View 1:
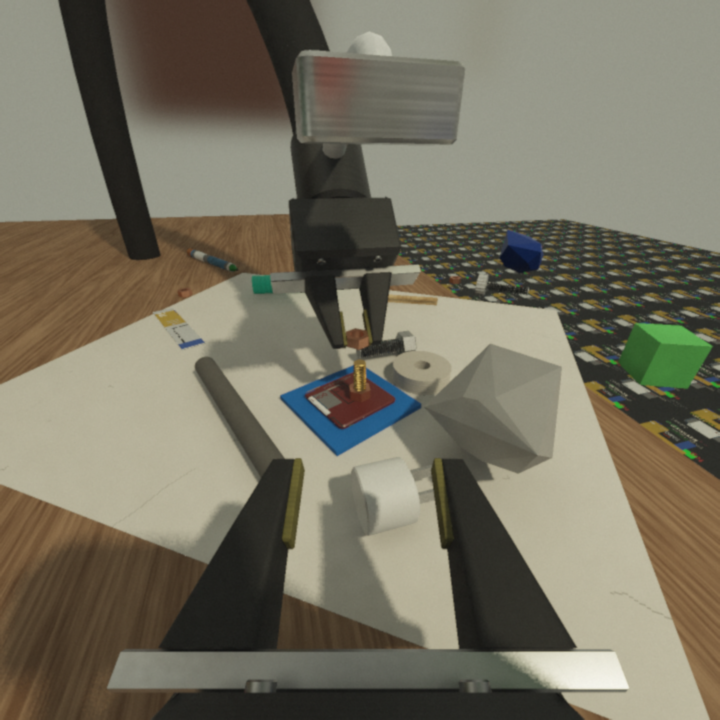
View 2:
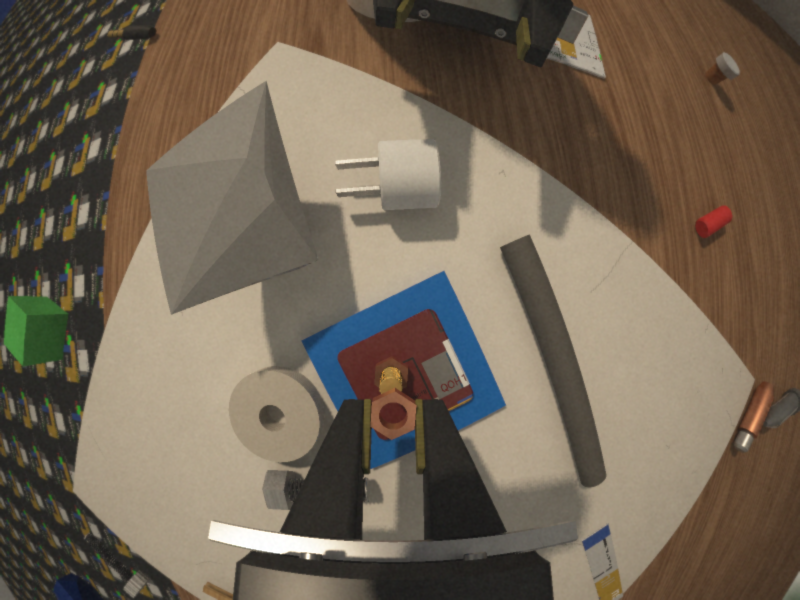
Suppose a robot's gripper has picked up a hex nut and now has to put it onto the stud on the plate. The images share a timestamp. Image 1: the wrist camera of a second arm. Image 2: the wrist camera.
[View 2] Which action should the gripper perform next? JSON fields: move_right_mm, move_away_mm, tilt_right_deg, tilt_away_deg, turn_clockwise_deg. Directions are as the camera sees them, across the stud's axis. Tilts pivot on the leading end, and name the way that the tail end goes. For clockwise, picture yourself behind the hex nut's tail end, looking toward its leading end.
{"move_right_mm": -0.9, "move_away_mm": -4.3, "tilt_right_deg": 0, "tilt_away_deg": 4, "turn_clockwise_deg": 0}
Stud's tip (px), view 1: [359, 362]
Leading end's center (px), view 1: [356, 343]
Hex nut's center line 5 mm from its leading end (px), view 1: [357, 336]
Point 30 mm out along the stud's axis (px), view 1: [359, 318]
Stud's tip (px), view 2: [390, 388]
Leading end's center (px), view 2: [393, 410]
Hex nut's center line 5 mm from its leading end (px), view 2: [393, 414]
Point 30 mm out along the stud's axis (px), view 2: [389, 417]
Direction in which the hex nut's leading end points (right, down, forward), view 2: [0.00, 0.07, 1.00]
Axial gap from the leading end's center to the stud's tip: 11 mm
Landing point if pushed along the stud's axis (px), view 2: [393, 400]
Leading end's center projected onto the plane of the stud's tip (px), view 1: [356, 359]
